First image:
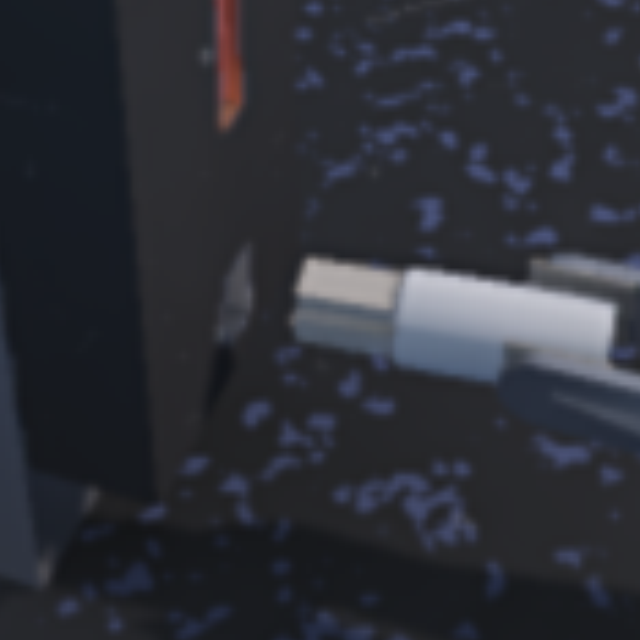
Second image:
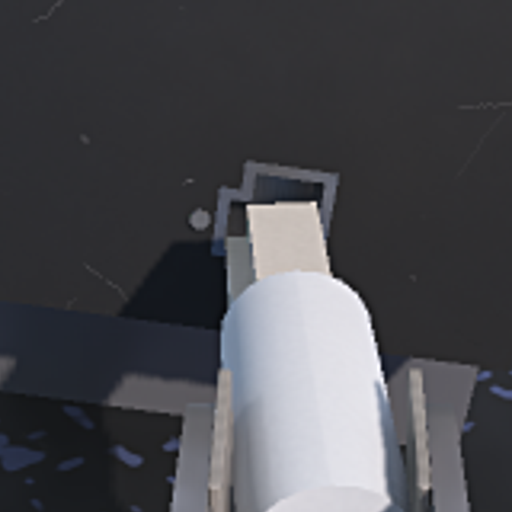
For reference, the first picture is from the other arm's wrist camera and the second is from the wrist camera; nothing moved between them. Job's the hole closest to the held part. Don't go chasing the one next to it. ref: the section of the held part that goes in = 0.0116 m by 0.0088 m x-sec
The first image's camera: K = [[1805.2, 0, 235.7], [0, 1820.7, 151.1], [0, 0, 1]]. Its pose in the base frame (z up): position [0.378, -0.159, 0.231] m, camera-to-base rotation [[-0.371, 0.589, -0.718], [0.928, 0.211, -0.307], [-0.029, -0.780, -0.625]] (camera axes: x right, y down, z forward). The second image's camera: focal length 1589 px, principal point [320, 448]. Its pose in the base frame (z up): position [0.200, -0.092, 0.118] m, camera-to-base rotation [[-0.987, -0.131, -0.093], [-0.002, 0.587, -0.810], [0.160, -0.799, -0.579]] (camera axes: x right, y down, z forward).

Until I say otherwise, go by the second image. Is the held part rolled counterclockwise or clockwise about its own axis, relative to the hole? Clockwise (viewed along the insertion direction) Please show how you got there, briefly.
Across its tip, its midline runs from [237, 258] to [327, 253]
Matched to the hole, that would run from [237, 251] to [326, 260]
So it's rolled about 9° counterclockwise
Final answer: counterclockwise

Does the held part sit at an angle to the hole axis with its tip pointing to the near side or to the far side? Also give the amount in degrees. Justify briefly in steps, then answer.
If it were straight, the held part would be seen about 29° from end-on
It's seen about 30° from end-on
Its rear end leans 30 - 29 = 1° to the far side, so its tip points to the near side
Final answer: near side, 1°

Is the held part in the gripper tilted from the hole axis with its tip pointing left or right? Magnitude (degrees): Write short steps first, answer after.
Tip at [282, 255]
30 mm back along its center line: [311, 435]
If it were straight, that would be at [274, 434]
The difference has a component of 36.5 px right
At about 12.16 px/mm, that's 36.5 / 12.16 = 3.0 mm
Its rear end leans asin(3.0 / 30) = 6° that way, so its tip points left
Final answer: left, 6°

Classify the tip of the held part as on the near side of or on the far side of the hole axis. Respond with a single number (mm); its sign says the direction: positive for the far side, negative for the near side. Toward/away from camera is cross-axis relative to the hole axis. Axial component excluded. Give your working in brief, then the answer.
The second image: tip at [282, 255], hole at [281, 230]
The first image: tip at [303, 299], hole at [238, 296]
Let g be the gap along the axis, d the offset away from the second image's camera, and s the offset to the right in the second image
s ≈ 0.1 mm
In the second image it looks 2.4 mm out along the axis: 0.47 g + 0.88 d = 2.4
In the first image it looks 9.6 mm out along the axis: 0.96 g + 0.23 d + 0.18 s = 9.6
Solving: g = 10.7 mm, d = -3.0 mm
Final answer: -3.0
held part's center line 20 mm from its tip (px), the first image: [433, 322]
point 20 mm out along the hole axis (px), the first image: [361, 328]
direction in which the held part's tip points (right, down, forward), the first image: [-0.96, -0.15, 0.24]
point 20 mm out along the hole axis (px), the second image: [277, 332]
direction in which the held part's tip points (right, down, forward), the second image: [-0.10, -0.59, 0.80]
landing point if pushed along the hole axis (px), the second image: [284, 205]
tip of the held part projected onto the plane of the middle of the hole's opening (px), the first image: [237, 283]

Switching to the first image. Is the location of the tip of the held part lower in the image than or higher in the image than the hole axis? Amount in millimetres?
higher, 2.0 mm
